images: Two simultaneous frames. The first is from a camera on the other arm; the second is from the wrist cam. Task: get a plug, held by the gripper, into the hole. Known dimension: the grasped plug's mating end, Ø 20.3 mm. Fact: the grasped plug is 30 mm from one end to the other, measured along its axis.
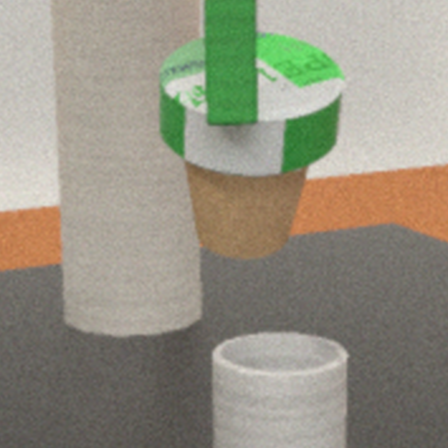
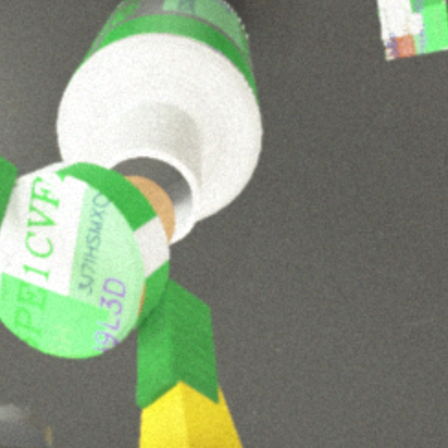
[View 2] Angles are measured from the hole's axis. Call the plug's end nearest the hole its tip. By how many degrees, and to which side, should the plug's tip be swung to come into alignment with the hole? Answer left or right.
19.3 degrees, left

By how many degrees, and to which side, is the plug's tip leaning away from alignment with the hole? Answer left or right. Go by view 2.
19.3 degrees, right

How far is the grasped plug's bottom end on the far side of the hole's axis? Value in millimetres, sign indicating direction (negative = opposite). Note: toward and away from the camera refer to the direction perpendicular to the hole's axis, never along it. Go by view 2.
-8.1

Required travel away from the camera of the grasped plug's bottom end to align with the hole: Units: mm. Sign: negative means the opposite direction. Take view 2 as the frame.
8.1

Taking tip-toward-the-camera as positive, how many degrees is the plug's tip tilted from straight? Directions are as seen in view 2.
-8.1 degrees

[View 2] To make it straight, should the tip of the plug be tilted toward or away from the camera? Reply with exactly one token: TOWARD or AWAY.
TOWARD
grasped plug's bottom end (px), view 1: (242, 232)
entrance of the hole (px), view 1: (279, 352)
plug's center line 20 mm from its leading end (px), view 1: (248, 127)
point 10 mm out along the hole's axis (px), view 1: (280, 297)
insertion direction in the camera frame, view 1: [0.02, 0.95, 0.31]
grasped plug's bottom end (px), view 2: (135, 218)
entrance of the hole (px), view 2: (144, 201)
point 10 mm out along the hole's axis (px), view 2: (140, 223)
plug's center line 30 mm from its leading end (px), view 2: (52, 270)
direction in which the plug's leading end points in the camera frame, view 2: [0.48, -0.18, 0.86]
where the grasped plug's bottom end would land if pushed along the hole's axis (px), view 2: (147, 166)
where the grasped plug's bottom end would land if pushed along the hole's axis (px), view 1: (242, 361)
